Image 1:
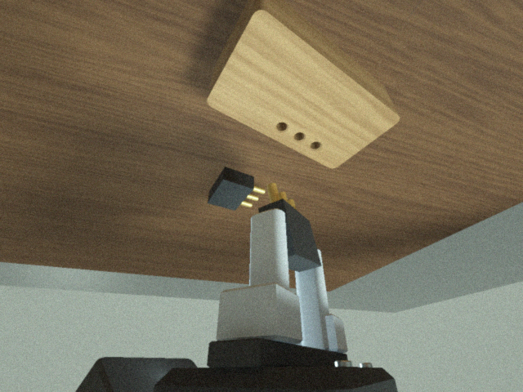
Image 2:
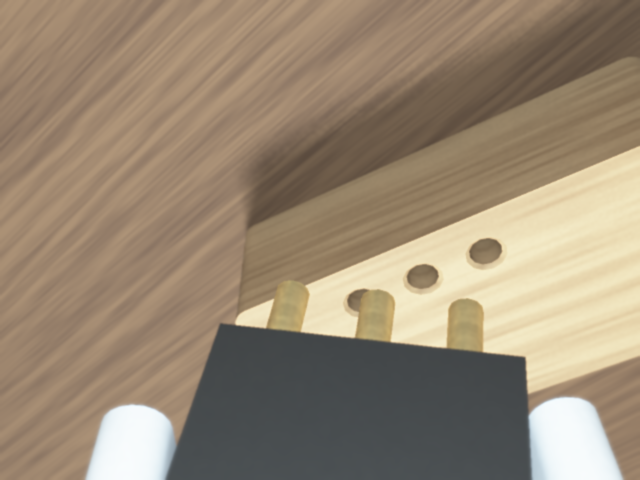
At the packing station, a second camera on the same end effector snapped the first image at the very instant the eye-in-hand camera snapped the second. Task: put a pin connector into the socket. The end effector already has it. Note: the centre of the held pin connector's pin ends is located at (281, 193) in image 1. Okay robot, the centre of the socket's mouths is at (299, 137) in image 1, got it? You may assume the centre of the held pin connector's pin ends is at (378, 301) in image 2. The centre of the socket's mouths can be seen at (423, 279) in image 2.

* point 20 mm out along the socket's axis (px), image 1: (302, 165)
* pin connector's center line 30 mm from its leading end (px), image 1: (293, 247)
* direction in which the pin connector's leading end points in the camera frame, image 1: [-0.16, -0.87, 0.47]
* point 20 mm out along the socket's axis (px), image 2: (438, 359)
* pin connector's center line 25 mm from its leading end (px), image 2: (355, 457)
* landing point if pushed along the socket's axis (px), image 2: (367, 200)
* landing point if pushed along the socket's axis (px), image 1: (279, 159)

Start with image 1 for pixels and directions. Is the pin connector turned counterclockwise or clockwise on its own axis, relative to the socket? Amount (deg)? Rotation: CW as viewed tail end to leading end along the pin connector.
clockwise, 27.3°

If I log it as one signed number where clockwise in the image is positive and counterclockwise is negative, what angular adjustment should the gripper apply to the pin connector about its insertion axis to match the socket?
-27.3°

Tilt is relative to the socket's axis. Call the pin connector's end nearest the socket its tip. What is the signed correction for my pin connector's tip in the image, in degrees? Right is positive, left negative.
8.0°

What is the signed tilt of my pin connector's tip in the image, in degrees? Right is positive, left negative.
-8.0°

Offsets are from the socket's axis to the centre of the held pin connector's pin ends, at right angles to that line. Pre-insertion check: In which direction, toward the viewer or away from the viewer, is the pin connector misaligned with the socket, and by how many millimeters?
Away from the viewer, 16 mm

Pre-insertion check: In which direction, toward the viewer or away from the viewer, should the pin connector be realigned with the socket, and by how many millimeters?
Toward the viewer, 16 mm

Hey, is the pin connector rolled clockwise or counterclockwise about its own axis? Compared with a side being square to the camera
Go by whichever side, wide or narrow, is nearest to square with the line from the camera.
counterclockwise

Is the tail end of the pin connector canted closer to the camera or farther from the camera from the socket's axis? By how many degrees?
farther, 7.7°

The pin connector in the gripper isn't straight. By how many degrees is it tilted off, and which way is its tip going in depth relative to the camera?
7.7°, tip toward the camera

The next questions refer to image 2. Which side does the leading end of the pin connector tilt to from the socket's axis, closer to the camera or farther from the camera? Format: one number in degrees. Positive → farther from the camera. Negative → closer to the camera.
-3.2

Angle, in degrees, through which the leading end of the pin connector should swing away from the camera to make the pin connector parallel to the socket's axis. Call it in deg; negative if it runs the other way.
3.2
